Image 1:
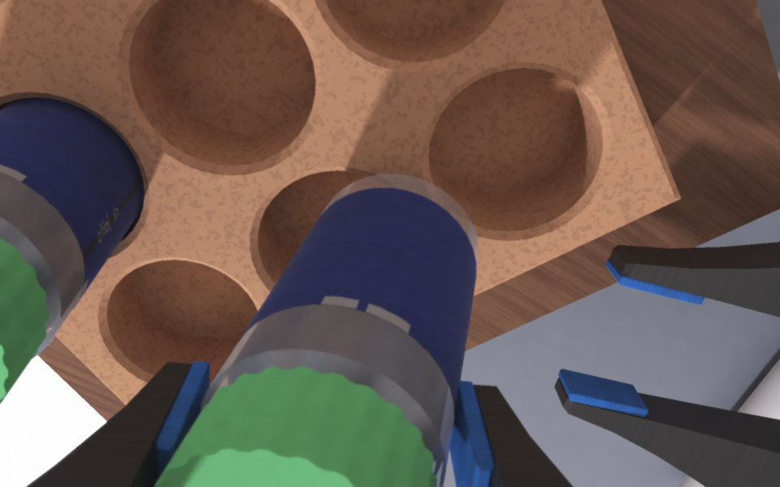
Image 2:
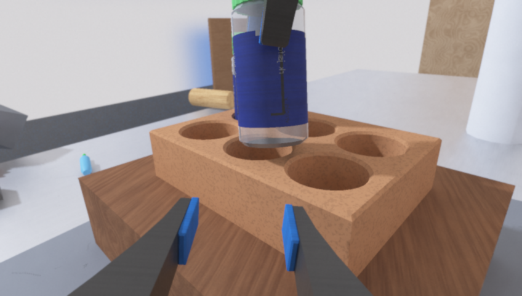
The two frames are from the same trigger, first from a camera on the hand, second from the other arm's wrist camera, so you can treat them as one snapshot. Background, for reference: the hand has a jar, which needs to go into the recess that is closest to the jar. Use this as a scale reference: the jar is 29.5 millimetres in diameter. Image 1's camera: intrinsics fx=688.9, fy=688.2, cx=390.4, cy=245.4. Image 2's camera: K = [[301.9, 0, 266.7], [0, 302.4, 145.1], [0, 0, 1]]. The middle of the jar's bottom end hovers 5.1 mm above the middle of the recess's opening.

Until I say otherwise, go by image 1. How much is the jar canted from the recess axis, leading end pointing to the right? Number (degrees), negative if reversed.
+12
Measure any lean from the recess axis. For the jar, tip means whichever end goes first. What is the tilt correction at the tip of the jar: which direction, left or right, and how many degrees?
Left, 12°
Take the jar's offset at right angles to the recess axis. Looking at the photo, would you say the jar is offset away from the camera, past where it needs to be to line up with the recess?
No
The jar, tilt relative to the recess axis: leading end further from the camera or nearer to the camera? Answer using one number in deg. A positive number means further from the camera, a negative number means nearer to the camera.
+1
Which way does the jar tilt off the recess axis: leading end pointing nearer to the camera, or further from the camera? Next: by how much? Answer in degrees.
1° further
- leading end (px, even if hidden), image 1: [398, 245]
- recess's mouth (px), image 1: [339, 249]
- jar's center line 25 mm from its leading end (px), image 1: [369, 322]
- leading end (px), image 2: [274, 142]
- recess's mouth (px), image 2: [259, 145]
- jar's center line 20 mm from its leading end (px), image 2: [271, 95]
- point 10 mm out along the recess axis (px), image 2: [258, 124]
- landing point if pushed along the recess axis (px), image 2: [274, 153]
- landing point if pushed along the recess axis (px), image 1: [397, 232]
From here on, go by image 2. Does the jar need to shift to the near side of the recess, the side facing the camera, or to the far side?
far
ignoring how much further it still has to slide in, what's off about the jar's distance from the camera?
it's too close
